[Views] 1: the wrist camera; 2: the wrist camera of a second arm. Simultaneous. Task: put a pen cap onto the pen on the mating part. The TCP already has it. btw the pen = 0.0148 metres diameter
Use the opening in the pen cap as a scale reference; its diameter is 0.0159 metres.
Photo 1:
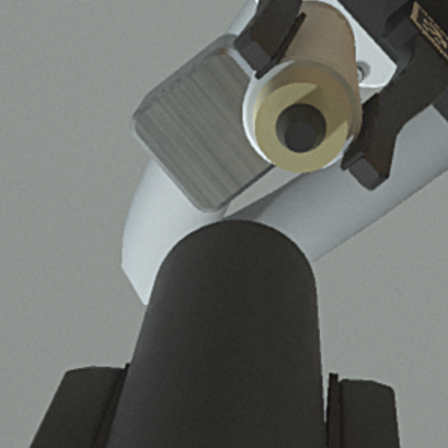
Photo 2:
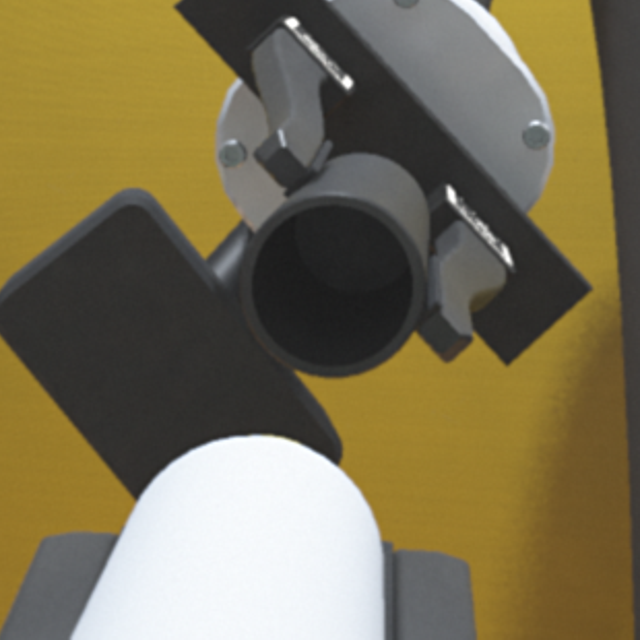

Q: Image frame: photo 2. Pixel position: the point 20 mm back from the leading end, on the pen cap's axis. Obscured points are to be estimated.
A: (345, 255)

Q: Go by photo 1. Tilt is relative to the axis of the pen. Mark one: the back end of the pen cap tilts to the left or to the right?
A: right

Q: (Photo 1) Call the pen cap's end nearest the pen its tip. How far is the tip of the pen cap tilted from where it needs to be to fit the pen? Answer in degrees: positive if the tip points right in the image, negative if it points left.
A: -3°

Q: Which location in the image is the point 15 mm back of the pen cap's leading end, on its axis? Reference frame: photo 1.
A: (228, 362)

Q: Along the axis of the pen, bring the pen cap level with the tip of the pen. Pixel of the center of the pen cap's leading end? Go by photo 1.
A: (253, 212)

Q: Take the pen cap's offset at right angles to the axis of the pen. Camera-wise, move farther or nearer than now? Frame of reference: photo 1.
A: Nearer

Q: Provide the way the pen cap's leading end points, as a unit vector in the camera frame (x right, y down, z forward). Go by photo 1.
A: [-0.10, -0.18, 0.98]

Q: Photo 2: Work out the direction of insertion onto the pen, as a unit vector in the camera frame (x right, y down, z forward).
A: [0.02, 0.02, -1.00]

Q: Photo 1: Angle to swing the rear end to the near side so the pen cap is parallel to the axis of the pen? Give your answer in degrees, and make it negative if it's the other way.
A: 1

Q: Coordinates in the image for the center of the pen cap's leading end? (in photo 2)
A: (332, 285)

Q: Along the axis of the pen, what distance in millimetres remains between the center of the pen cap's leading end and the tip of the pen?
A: 28 mm

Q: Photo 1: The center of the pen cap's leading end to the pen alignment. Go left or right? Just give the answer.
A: Right

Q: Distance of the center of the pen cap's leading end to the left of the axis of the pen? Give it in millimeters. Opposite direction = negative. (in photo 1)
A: 5

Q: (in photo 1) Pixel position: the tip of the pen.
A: (299, 137)

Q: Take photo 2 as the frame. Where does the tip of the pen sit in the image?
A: (266, 500)

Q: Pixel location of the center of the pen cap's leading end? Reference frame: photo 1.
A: (235, 295)

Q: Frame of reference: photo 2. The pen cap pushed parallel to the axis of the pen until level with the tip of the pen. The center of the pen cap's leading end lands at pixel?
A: (322, 351)

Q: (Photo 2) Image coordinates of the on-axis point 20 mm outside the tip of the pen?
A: (282, 428)

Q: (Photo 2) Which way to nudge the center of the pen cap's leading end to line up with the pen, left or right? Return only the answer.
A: Left

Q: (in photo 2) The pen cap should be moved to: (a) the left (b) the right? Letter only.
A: a
